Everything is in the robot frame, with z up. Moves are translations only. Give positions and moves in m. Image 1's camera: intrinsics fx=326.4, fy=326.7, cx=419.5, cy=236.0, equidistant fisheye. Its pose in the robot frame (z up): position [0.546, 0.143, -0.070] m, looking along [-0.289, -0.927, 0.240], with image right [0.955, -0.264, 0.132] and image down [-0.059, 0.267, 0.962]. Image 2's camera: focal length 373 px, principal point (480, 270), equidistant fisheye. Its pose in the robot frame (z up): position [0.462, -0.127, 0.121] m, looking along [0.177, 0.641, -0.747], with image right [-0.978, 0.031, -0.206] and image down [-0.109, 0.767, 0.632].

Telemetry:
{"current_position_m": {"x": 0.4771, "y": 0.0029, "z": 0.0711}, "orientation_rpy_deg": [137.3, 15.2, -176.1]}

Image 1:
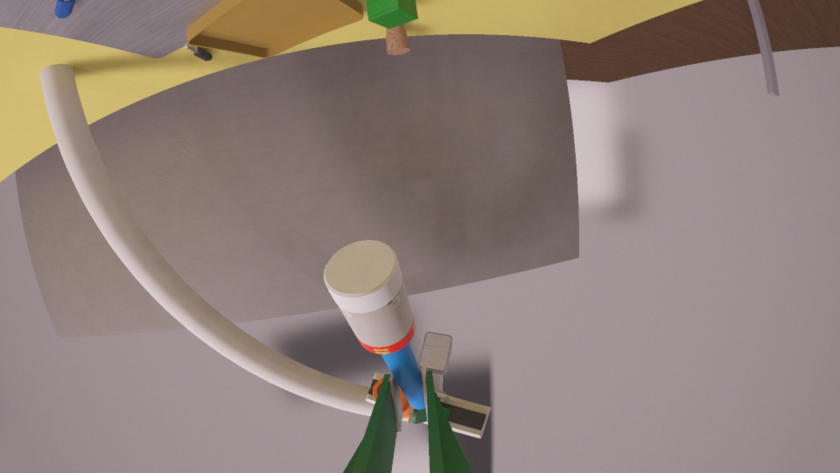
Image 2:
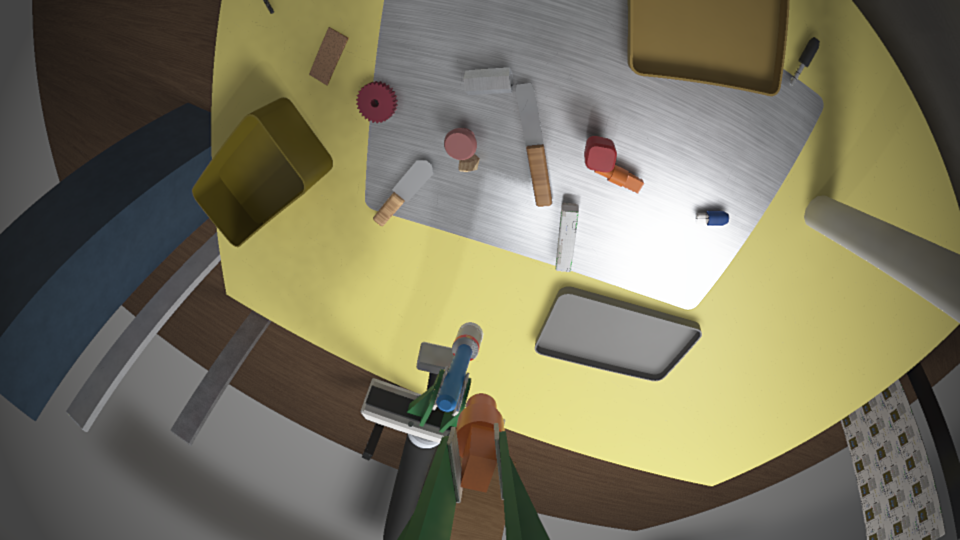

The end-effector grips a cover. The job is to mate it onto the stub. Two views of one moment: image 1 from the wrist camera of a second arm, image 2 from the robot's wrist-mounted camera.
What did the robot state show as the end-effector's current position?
{"x": 0.4771, "y": 0.0029, "z": 0.0711}

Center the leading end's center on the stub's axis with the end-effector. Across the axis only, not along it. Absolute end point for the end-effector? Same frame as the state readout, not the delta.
{"x": 0.4949, "y": 0.0054, "z": 0.0742}

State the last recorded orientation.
[137.3, 15.2, -176.1]
